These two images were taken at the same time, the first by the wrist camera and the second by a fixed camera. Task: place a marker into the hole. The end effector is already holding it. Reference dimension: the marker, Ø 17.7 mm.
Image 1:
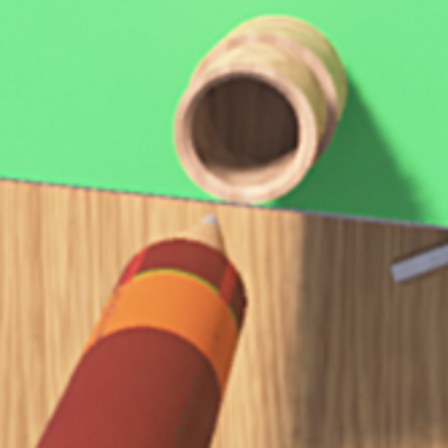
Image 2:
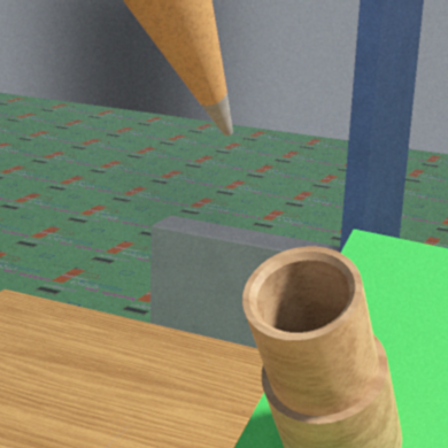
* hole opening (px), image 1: (244, 134)
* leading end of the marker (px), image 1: (212, 220)
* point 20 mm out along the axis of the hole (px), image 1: (230, 154)
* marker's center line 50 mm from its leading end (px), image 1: (166, 342)
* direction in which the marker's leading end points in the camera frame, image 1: [0.00, -0.35, 0.94]
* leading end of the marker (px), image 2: (228, 132)
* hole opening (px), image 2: (301, 291)
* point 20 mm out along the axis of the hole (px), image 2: (283, 226)
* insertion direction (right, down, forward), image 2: [0.23, 0.65, 0.73]
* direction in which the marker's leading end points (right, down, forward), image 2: [0.32, 0.64, 0.70]
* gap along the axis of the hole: 44 mm
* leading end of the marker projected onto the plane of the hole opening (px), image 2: (276, 287)
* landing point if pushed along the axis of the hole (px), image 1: (245, 166)

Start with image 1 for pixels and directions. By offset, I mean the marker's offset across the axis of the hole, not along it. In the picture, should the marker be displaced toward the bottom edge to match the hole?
No

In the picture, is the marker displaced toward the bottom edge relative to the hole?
Yes

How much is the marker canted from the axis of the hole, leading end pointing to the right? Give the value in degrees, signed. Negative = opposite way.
-1

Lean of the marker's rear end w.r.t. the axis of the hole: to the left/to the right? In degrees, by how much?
right, 1 degree
